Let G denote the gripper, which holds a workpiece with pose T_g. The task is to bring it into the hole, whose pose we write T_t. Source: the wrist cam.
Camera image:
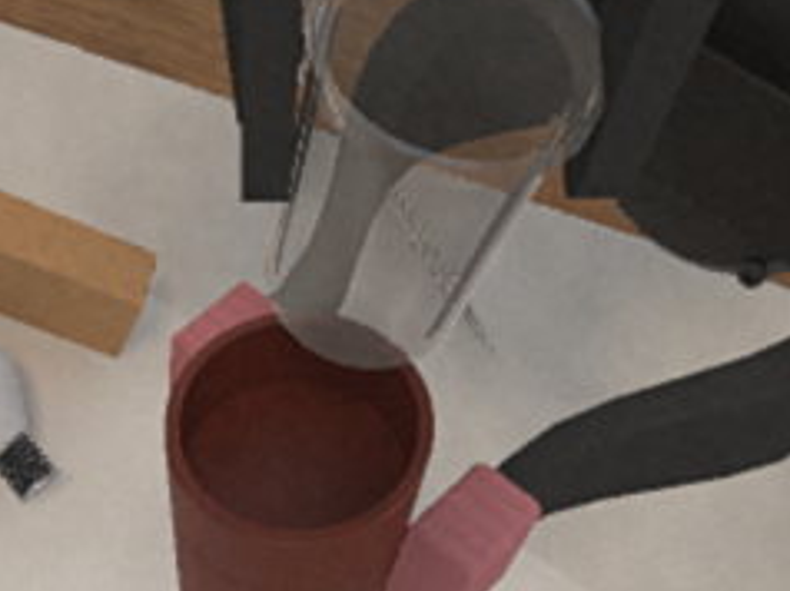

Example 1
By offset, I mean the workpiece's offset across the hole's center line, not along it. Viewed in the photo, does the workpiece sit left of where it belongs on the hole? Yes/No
No
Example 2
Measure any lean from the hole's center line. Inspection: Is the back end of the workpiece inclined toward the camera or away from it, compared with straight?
The back end is inclined 2° away from the camera.
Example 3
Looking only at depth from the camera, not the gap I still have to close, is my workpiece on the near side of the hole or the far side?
It's on the far side.
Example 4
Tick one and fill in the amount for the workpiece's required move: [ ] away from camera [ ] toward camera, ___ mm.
Toward camera, 12 mm
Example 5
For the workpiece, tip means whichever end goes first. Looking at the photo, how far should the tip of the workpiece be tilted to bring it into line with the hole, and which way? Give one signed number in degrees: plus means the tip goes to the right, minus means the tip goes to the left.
10°
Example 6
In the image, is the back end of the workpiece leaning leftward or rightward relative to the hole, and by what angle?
Rightward, 10°
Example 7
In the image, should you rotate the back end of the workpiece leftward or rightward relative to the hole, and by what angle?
Leftward, 10°
